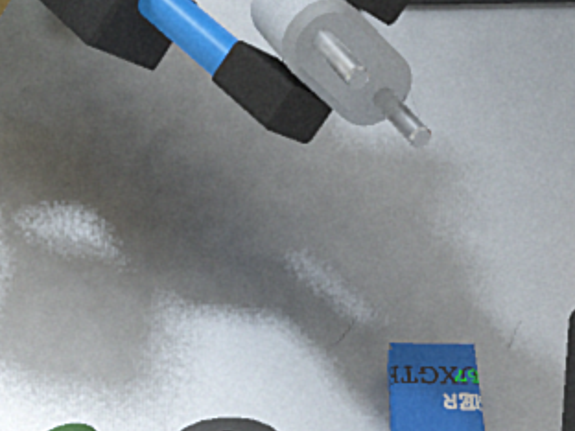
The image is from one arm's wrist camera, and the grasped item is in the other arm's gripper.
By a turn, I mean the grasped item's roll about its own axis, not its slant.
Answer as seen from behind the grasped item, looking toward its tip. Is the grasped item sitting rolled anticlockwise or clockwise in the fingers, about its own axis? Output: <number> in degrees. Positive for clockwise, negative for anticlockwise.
-9.7
